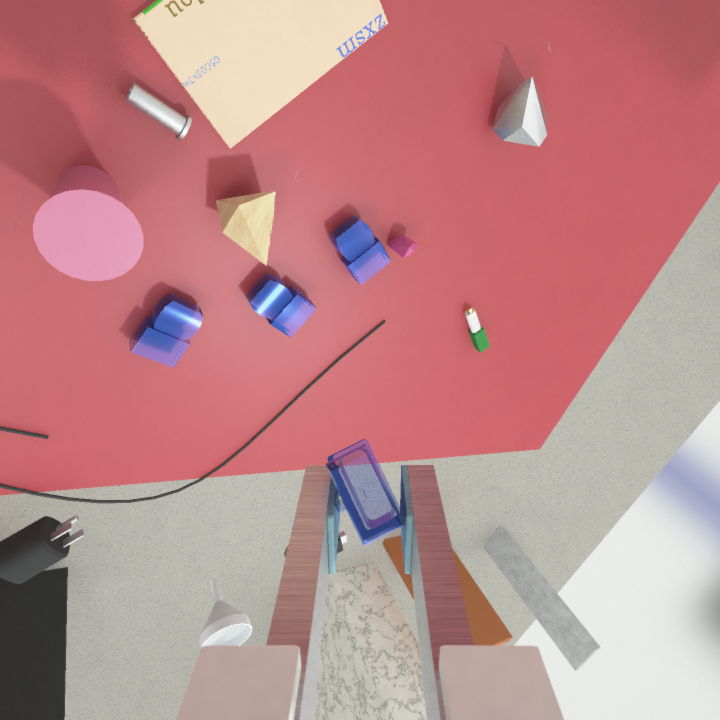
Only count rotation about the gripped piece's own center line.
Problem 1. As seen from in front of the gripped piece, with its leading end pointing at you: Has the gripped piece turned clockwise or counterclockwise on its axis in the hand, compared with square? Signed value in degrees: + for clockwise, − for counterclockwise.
26
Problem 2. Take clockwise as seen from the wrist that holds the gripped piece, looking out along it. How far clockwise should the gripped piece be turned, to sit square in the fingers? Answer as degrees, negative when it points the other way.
26
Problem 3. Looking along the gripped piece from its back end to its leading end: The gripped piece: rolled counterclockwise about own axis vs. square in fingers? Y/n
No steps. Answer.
Yes
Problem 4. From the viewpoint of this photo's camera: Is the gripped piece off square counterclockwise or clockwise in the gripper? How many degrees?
26° counterclockwise
